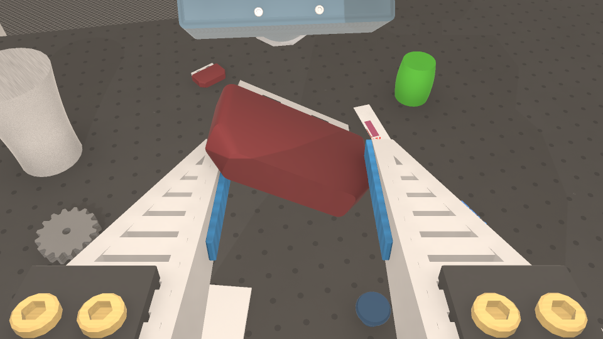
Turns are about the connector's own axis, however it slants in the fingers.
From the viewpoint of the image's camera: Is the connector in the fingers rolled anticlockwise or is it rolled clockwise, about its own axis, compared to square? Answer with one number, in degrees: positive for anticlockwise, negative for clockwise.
-25.9
